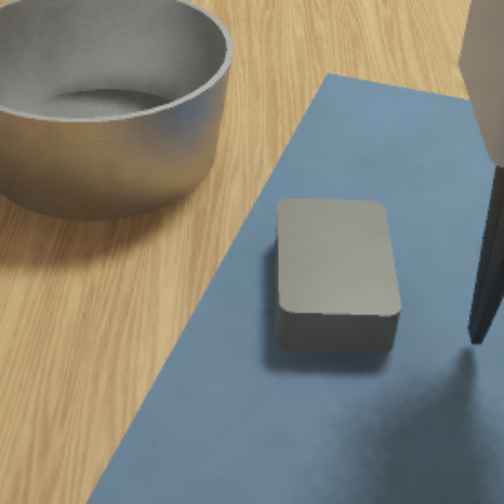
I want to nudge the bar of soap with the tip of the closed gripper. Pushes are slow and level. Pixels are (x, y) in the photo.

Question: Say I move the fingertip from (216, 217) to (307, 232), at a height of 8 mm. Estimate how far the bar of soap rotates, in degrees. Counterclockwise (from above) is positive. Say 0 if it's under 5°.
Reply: -16

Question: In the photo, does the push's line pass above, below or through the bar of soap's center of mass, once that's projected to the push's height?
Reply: Above it

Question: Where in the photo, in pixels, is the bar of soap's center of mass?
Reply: (333, 272)

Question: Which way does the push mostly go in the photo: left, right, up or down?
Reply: right
